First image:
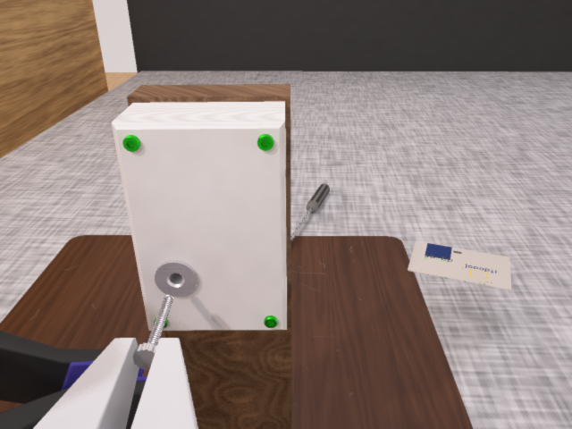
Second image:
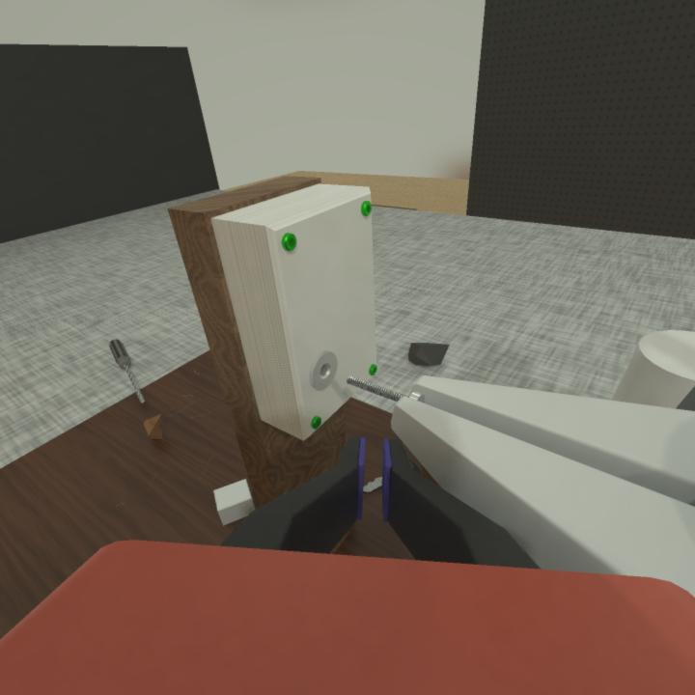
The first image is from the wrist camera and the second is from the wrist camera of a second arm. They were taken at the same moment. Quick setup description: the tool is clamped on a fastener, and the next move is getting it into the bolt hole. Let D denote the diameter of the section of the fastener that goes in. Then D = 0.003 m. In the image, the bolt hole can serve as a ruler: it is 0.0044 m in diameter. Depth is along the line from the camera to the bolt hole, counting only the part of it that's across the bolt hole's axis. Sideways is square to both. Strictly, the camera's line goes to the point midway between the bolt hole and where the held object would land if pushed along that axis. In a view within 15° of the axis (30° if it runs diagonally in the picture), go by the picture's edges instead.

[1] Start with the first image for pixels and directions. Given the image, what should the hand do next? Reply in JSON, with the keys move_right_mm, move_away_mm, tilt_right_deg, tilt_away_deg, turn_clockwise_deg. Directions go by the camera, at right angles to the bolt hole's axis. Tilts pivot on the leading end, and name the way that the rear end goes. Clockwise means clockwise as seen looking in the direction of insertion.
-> {"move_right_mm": 0.0, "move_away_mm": 0.0, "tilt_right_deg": 1, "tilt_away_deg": 0, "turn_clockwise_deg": 0}

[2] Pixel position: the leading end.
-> (169, 298)

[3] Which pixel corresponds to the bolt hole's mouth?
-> (175, 280)

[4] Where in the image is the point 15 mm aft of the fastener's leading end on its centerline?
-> (156, 331)

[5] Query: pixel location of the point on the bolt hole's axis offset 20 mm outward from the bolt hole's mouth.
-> (161, 320)

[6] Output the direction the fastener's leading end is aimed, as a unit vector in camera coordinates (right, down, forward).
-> [0.01, -0.46, 0.89]

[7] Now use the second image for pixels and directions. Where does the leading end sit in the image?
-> (348, 379)

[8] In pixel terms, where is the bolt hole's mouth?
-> (325, 370)

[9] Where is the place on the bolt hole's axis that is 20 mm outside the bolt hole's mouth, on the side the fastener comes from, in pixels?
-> (375, 388)

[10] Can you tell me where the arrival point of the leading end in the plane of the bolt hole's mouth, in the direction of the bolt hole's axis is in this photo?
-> (325, 370)

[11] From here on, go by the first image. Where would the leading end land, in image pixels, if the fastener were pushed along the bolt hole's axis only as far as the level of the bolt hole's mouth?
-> (175, 280)
